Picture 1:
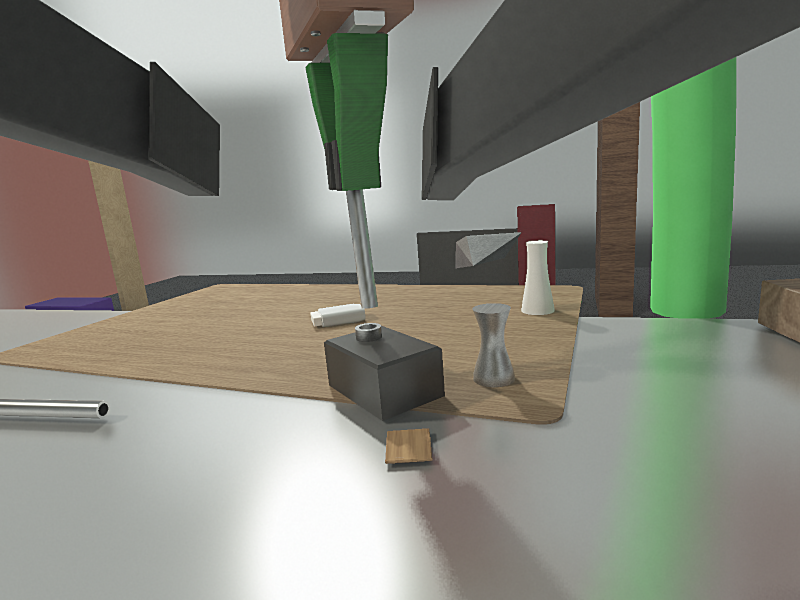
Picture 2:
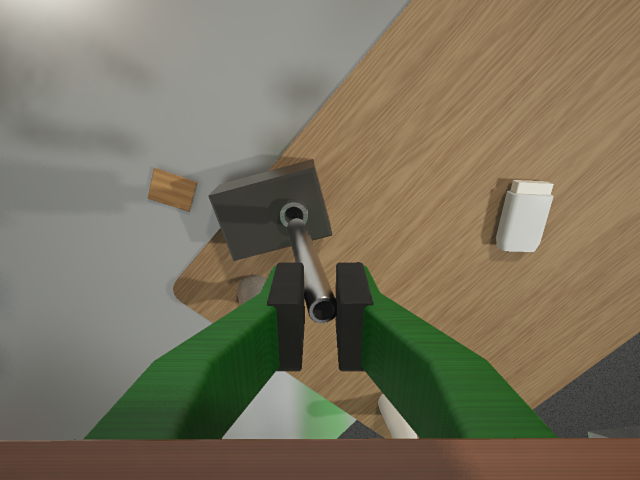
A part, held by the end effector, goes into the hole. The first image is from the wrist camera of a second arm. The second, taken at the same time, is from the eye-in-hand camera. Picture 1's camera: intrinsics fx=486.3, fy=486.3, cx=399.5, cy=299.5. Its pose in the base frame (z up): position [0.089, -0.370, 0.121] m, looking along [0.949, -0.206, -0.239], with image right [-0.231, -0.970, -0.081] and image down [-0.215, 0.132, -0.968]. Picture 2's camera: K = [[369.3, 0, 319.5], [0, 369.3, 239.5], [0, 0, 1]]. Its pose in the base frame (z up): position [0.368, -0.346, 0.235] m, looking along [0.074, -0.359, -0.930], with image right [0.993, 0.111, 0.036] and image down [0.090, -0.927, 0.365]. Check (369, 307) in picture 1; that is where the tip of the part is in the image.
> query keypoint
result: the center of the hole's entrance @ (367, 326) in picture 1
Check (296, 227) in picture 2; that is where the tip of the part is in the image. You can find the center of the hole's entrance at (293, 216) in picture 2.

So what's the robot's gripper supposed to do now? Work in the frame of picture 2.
Tilt the part's back end 7 degrees to the left, pivoting on its tip. Shift the part 2.0 mm to the left and 2.7 mm toward the viewer. Then push it straight in.
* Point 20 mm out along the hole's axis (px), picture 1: (364, 294)
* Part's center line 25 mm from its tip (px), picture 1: (364, 265)
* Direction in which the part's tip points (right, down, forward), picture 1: [0.12, 0.99, 0.12]
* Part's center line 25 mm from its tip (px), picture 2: (302, 245)
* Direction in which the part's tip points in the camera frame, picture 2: [-0.17, -0.36, 0.92]
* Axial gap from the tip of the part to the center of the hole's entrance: 11.4 mm
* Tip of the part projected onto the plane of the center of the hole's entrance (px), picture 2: (297, 220)
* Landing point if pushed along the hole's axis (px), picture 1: (371, 325)
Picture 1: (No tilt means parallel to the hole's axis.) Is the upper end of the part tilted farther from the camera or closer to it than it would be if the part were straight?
farther
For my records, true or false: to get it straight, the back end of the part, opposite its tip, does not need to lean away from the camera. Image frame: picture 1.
True
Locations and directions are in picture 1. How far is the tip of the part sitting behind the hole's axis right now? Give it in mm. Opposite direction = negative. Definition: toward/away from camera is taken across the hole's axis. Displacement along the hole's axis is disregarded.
2.4
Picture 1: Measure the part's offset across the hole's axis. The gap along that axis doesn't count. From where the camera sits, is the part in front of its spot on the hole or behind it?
behind
